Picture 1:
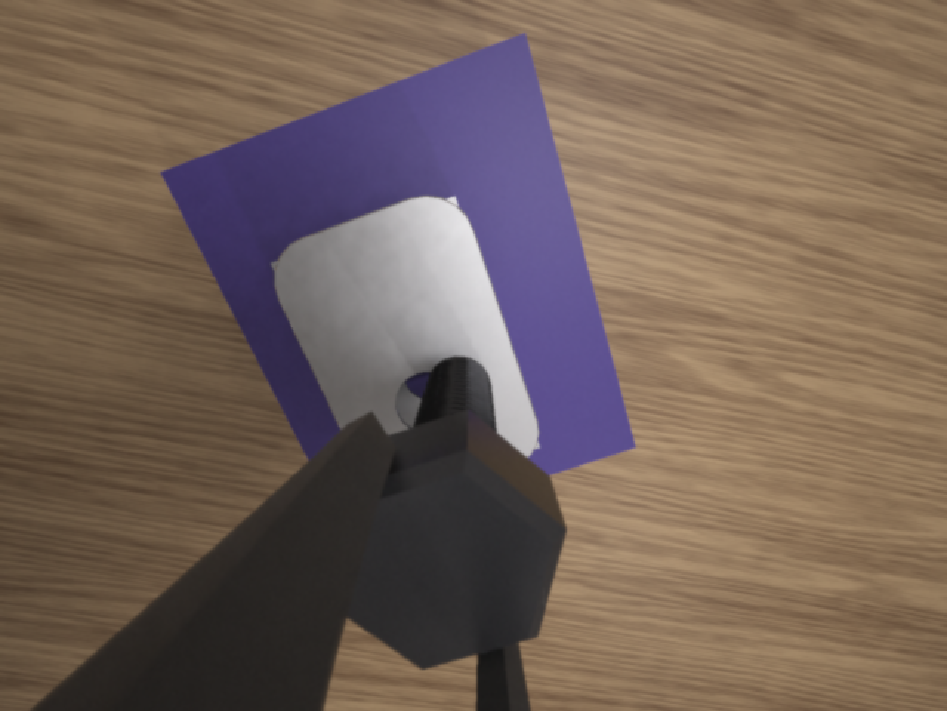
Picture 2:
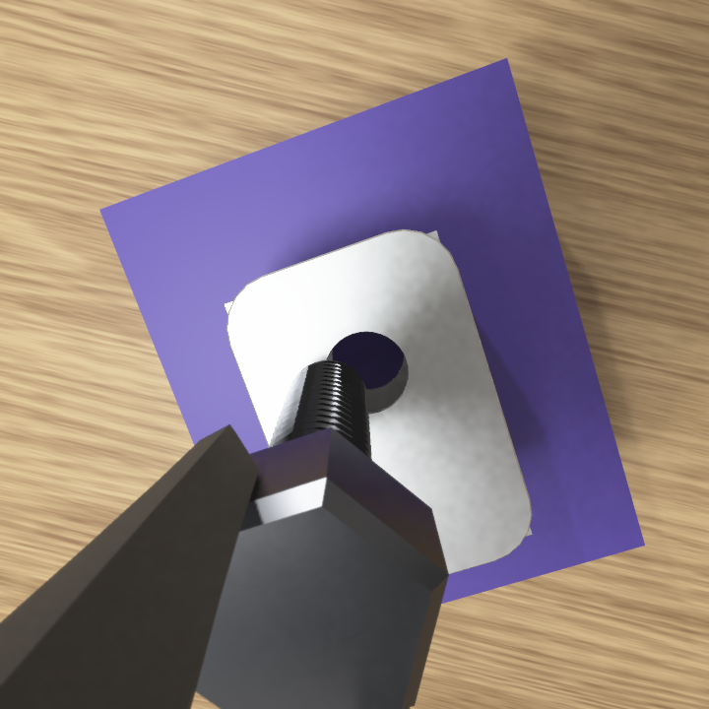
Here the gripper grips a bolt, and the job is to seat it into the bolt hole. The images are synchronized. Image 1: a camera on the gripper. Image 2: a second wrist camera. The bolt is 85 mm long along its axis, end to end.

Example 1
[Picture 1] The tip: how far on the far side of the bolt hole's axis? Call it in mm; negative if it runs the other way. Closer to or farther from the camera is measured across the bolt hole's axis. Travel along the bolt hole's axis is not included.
-6.5
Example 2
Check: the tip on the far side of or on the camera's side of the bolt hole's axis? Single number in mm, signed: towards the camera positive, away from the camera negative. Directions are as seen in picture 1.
6.5
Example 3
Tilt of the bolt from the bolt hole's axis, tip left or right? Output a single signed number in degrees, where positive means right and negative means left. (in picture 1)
2
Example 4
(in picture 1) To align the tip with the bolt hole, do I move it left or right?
left
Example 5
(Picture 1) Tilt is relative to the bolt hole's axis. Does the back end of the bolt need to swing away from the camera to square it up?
Yes
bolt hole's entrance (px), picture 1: [429, 403]
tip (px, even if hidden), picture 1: [459, 386]
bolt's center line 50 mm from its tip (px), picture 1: [452, 460]
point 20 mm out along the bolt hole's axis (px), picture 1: [425, 433]
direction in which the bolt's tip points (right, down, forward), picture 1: [0.00, -0.24, 0.97]
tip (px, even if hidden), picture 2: [328, 396]
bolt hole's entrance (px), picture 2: [366, 373]
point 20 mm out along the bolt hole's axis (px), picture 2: [364, 392]
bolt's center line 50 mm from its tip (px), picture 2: [315, 488]
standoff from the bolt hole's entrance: 0.9 mm
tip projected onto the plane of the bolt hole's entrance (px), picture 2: [328, 396]
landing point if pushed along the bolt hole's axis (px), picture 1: [459, 385]
